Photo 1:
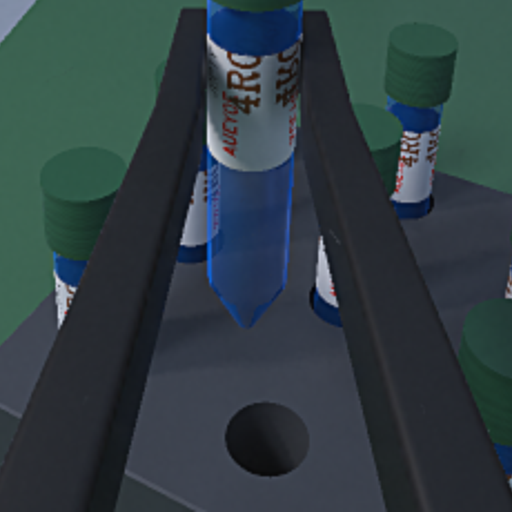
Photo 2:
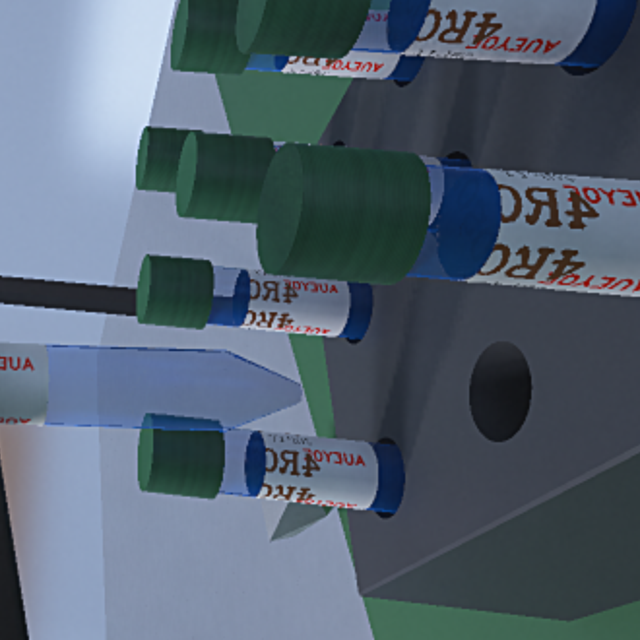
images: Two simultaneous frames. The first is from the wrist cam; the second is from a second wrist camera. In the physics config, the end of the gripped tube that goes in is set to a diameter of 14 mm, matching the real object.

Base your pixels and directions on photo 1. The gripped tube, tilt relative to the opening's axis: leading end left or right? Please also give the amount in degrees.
0 deg
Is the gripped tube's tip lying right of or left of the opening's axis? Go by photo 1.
Left
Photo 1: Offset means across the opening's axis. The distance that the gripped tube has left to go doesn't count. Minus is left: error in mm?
-5 mm
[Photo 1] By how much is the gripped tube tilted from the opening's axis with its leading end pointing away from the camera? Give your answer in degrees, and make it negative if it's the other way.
6
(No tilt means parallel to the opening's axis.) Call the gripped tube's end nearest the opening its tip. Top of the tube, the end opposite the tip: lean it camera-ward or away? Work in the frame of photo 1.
Away
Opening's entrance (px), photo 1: [267, 438]
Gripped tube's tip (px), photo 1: [246, 320]
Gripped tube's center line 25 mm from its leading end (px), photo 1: [248, 225]
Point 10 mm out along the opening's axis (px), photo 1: [269, 403]
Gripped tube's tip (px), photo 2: [297, 393]
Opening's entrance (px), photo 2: [498, 391]
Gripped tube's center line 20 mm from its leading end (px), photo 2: [182, 389]
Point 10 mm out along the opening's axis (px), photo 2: [436, 385]
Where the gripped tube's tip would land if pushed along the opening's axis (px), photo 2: [484, 411]
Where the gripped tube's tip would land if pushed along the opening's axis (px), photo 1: [241, 433]
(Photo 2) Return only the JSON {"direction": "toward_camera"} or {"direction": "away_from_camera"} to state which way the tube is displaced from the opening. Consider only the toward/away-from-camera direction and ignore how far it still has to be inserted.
{"direction": "away_from_camera"}
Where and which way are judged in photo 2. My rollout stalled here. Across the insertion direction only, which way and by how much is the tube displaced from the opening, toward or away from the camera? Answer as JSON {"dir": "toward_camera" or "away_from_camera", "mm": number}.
{"dir": "away_from_camera", "mm": 4}
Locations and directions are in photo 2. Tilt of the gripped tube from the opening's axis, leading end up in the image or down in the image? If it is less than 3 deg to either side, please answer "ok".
Up
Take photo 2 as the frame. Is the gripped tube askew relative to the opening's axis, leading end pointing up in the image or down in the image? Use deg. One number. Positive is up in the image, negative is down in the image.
4
